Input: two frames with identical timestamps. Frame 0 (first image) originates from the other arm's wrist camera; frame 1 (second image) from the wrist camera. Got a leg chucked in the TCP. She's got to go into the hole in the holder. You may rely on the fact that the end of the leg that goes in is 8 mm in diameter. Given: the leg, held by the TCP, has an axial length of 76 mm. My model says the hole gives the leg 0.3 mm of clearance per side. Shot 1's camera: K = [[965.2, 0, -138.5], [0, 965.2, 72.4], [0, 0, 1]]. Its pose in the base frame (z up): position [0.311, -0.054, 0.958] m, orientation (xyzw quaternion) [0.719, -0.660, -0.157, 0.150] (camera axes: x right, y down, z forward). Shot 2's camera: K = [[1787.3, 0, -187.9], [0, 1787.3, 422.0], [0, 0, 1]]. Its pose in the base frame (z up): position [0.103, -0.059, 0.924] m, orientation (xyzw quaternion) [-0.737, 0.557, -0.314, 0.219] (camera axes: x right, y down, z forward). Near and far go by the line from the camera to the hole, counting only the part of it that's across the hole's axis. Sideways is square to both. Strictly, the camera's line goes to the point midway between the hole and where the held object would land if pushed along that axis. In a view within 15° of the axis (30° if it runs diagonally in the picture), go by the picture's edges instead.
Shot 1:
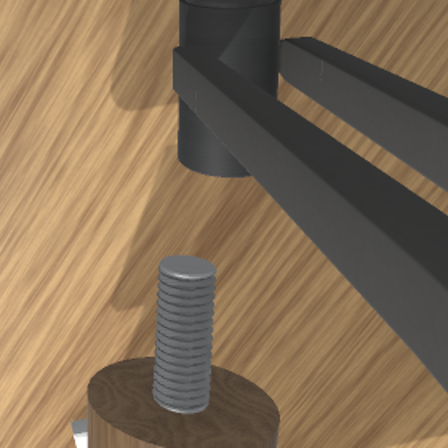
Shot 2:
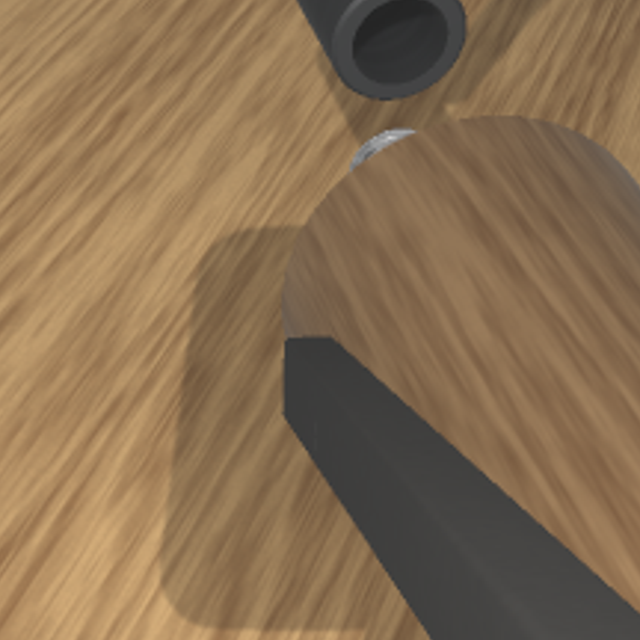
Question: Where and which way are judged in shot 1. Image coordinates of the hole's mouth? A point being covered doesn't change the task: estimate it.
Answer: (225, 161)
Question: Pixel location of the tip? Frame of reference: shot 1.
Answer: (187, 264)
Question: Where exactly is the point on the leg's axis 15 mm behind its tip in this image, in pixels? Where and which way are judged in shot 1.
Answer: (182, 362)
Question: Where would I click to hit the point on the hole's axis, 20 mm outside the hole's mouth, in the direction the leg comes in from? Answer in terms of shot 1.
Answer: (222, 297)
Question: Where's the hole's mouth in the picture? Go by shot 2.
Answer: (400, 41)
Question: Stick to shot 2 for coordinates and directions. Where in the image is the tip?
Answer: (394, 170)
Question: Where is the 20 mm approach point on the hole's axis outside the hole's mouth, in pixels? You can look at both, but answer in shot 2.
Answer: (467, 147)
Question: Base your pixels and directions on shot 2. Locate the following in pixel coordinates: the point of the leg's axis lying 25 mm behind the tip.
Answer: (481, 311)
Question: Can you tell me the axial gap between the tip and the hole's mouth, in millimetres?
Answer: 17.1
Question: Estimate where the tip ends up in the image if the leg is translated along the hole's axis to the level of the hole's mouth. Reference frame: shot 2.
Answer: (343, 79)
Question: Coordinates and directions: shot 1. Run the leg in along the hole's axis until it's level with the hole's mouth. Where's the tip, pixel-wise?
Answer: (188, 151)
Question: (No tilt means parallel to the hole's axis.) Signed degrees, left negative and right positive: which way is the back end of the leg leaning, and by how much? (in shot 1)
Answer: -2°
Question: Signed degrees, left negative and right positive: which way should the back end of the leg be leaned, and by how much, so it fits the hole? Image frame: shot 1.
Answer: +2°
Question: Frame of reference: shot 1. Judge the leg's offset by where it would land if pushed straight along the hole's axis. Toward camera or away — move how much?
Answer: 3.3 mm toward the camera.
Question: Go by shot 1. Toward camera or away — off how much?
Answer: 3.3 mm away from the camera.
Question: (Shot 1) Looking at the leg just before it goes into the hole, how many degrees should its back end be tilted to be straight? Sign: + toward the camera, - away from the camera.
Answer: -5°
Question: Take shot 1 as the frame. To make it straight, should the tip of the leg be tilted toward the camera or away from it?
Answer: The tip should be tilted 5° toward the camera.
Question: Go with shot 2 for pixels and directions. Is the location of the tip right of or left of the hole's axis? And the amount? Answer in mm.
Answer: 5.8 mm left
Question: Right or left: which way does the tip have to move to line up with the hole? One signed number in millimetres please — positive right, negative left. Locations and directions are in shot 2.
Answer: 5.8
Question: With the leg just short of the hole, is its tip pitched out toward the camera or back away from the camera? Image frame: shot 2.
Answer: Back away from the camera
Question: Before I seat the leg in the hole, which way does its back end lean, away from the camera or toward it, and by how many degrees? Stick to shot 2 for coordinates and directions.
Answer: Toward the camera, by 6 degrees.
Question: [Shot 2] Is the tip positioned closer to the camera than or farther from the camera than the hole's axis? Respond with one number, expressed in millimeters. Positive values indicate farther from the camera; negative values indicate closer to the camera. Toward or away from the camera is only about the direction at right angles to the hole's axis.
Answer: 0.3
